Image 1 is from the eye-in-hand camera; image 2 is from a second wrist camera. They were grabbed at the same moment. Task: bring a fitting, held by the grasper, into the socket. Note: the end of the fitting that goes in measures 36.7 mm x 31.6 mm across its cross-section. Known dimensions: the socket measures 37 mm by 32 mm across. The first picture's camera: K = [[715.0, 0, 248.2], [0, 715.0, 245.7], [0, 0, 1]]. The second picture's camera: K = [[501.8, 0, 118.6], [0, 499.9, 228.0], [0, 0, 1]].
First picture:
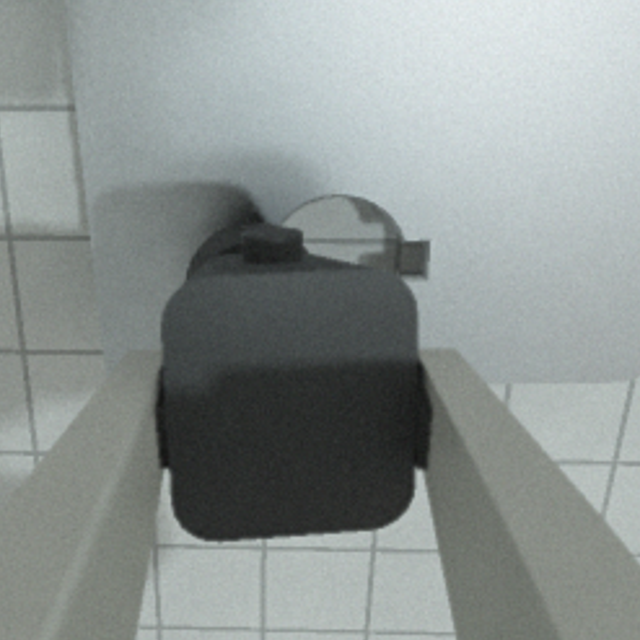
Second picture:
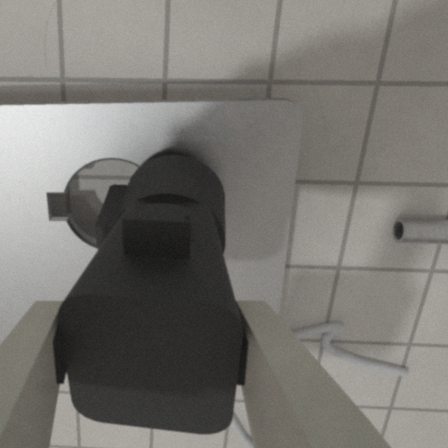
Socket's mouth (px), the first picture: (336, 262)
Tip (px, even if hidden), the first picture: (251, 286)
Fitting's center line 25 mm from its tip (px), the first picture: (261, 316)
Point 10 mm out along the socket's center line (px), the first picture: (340, 279)
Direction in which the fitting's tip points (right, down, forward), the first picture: [-0.08, -0.19, 0.98]
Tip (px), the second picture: (175, 197)
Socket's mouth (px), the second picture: (112, 206)
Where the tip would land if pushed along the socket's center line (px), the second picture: (174, 193)
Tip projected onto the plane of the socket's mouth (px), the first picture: (251, 281)
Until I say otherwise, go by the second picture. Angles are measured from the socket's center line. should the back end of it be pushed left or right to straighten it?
right
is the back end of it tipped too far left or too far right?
left
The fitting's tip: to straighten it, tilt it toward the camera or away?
Away, by 10°.
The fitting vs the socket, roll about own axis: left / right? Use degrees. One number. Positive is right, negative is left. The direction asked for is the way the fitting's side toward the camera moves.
0
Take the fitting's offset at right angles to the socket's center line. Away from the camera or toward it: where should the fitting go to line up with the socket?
Away from it
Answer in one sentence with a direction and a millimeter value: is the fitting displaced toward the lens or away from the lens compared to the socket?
It is displaced 5.9 mm toward the lens.
